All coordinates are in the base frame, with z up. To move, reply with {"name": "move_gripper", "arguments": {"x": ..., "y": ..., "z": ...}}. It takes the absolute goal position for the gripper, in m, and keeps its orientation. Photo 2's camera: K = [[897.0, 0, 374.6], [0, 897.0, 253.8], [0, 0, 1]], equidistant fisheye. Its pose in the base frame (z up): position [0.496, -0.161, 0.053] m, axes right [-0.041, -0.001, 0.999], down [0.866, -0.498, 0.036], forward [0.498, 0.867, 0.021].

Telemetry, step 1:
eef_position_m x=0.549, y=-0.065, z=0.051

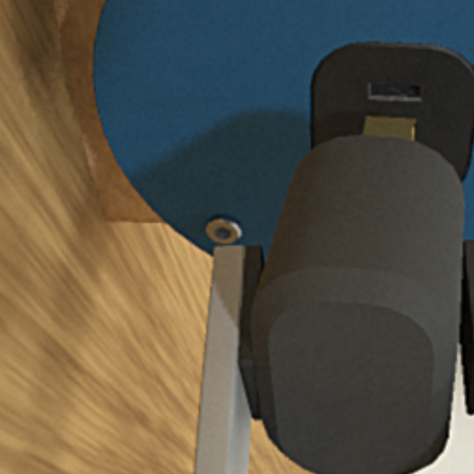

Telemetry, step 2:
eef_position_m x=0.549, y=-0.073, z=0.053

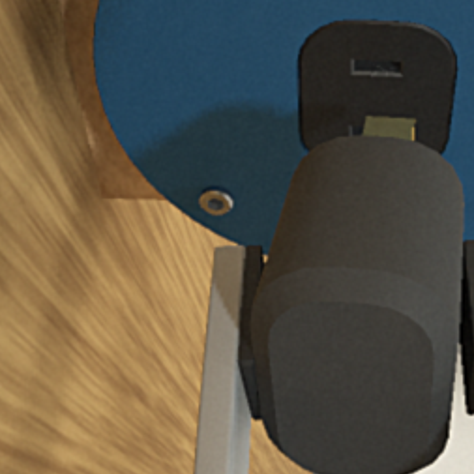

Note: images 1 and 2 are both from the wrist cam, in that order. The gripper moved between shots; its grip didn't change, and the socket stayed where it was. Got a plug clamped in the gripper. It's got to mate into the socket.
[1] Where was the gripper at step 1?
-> x=0.549, y=-0.065, z=0.051
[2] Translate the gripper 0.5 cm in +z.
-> {"name": "move_gripper", "arguments": {"x": 0.549, "y": -0.073, "z": 0.058}}
